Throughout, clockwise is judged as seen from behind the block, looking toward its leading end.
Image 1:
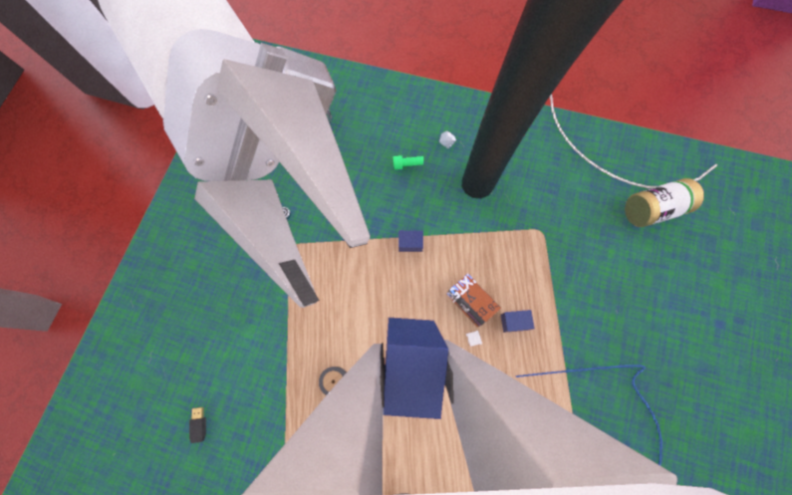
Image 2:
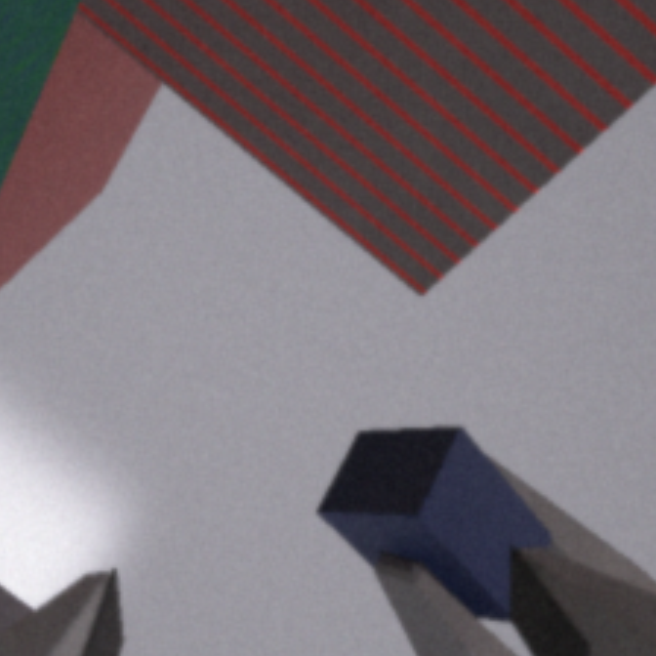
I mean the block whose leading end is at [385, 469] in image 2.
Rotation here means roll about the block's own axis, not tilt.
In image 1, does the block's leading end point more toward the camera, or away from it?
away
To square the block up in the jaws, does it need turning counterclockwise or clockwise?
counterclockwise
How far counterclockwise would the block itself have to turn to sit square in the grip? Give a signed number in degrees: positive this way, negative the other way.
8
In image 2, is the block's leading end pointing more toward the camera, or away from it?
toward
